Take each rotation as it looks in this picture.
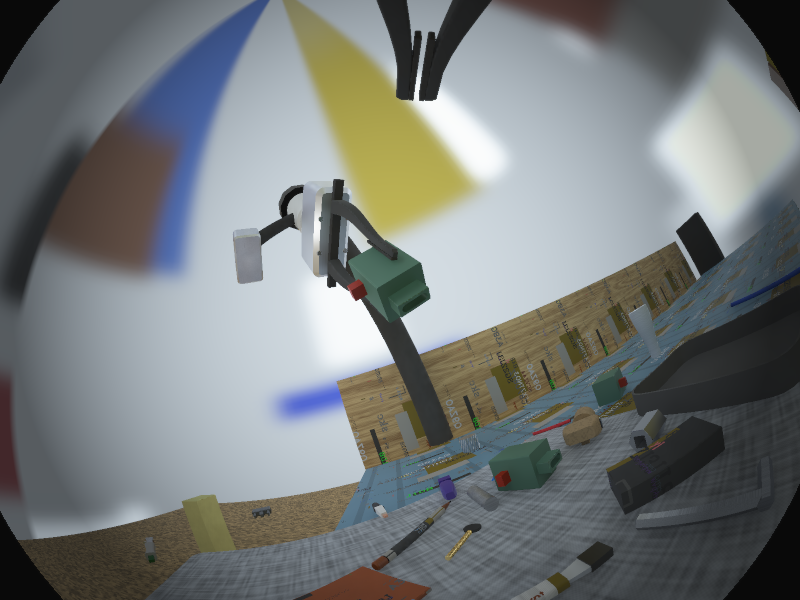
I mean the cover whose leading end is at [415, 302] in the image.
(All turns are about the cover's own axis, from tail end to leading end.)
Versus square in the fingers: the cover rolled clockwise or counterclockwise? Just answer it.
counterclockwise
